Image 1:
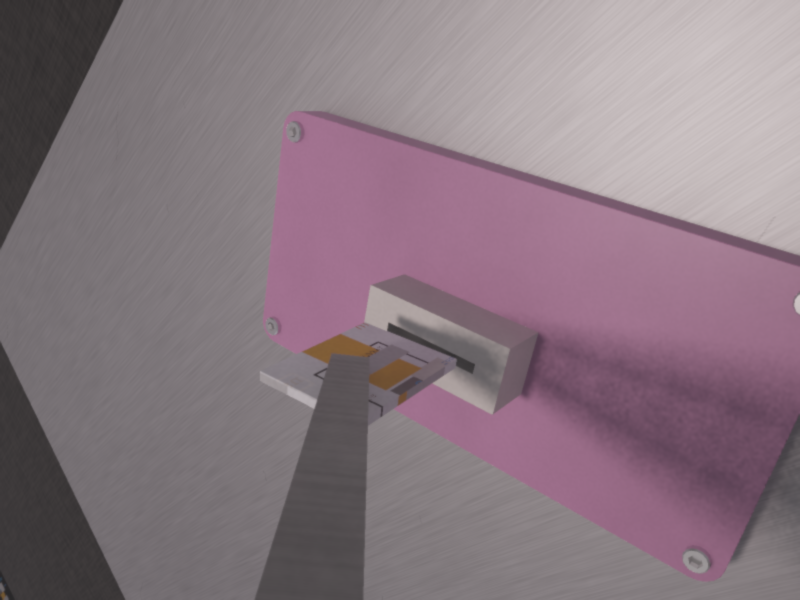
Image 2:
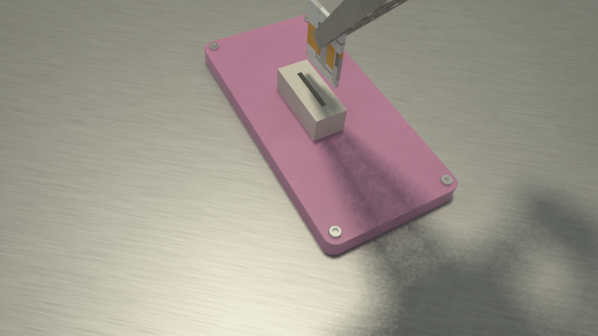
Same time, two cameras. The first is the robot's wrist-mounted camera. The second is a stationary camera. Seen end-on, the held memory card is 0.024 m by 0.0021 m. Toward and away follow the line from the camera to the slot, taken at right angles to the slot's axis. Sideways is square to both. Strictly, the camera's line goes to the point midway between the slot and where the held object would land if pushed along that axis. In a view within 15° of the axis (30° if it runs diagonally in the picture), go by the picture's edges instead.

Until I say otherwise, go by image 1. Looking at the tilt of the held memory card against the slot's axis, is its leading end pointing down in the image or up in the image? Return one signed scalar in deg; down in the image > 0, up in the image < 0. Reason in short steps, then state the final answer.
Leading end at (408, 343)
30 mm back along its center line: (314, 396)
If it were straight, that would be at (311, 388)
The difference has a component of 7.8 px down in the image
At about 5.57 px/mm, that's 7.8 / 5.57 = 1.4 mm
Its back end leans asin(1.4 / 30) = 3° that way, so its leading end points up in the image
So: -3
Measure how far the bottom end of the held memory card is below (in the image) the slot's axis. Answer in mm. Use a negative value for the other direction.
-2.5
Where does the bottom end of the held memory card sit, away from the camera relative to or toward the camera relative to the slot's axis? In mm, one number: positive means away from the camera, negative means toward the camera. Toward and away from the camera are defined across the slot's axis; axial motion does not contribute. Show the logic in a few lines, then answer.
Image 1: leading end at (408, 343), slot at (429, 347)
Image 2: leading end at (321, 71), slot at (311, 88)
Let g be the gap along the axis, d the offset away from image 1's camera, and s the offset downward in image 1
s ≈ -2.5 mm
In image 1 it looks 3.6 mm out along the axis: 0.62 g + 0.78 d + 0.01 s = 3.6
In image 2 it looks 3.9 mm across the axis (right is positive): -0.98 d - 0.2 s = 3.9
Solving: g = 10.2 mm, d = -3.5 mm
So: -3.5
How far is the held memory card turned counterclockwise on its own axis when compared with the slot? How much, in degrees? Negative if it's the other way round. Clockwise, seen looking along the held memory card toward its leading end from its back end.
4
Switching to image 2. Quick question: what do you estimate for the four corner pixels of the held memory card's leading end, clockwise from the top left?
(306, 56), (309, 54), (338, 86), (334, 88)
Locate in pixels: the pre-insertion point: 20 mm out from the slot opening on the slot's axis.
(315, 56)
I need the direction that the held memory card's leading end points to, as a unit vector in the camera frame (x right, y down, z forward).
[-0.04, 0.56, 0.83]
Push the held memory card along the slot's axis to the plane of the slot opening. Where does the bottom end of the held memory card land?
(319, 87)
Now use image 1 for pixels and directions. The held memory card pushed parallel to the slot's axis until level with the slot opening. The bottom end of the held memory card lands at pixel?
(435, 331)
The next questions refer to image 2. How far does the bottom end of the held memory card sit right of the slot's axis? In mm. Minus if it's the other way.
3.9
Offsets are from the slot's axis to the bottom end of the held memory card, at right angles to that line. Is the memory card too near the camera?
No
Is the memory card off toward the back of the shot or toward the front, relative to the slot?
Toward the back
